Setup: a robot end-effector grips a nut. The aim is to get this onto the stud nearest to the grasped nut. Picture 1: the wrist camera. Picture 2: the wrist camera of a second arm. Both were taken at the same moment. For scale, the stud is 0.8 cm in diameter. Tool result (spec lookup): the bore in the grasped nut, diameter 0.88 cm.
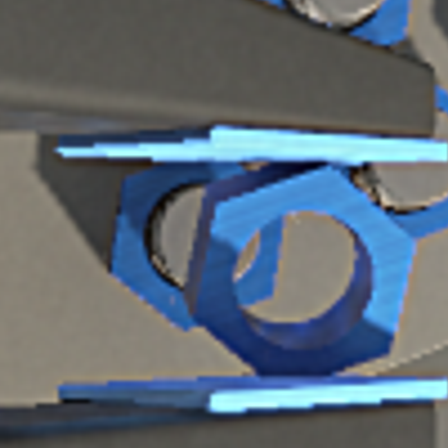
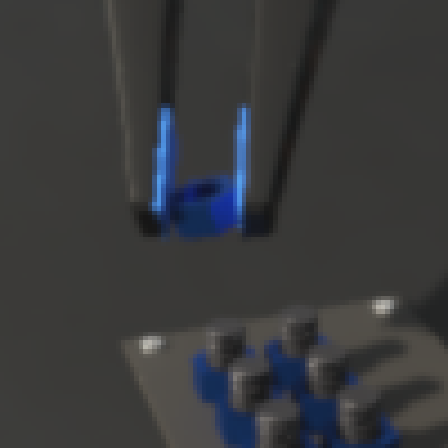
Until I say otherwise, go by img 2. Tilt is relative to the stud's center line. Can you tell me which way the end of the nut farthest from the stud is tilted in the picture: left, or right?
Left
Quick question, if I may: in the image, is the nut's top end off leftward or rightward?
It is off 12° leftward.
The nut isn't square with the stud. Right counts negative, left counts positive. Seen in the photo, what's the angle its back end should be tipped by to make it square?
-12°
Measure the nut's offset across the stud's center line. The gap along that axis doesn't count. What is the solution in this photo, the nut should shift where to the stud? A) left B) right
B
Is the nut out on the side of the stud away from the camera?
No
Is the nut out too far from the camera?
No
